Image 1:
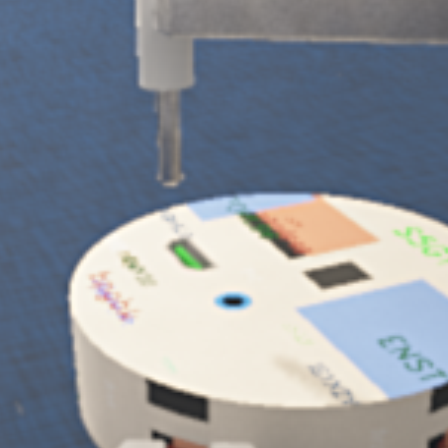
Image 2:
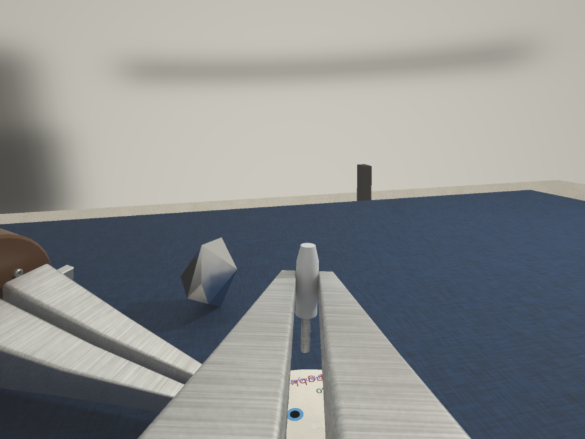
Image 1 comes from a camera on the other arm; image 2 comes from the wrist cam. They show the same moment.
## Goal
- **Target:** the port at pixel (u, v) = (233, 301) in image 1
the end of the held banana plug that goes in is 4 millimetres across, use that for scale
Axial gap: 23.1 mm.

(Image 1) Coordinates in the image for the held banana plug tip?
(170, 182)
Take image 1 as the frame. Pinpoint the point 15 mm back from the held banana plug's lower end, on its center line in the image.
(167, 100)
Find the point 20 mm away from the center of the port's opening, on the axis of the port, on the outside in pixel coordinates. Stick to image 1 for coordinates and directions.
(233, 203)
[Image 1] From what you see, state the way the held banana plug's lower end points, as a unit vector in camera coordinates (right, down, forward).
[0.04, 0.90, 0.43]
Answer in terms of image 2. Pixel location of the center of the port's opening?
(294, 414)
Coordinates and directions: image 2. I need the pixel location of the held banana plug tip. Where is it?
(305, 351)
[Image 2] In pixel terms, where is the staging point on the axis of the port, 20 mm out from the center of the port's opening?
(293, 372)
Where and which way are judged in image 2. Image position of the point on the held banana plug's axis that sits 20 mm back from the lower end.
(306, 309)
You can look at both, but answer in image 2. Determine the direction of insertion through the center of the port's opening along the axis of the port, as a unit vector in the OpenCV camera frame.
[0.03, 0.97, 0.23]
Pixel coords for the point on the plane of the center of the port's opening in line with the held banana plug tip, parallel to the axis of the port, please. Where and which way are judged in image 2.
(306, 396)
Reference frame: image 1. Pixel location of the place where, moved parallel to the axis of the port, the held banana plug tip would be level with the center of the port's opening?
(174, 295)
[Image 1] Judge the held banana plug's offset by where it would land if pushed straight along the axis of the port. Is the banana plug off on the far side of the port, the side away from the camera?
Yes
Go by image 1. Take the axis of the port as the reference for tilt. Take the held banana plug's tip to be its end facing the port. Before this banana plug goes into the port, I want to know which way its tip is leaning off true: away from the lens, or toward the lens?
Toward the lens
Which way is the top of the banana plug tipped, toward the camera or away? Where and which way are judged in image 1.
away
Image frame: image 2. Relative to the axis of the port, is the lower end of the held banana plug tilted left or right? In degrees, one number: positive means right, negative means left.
-3
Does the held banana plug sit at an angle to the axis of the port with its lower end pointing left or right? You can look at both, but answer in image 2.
Left
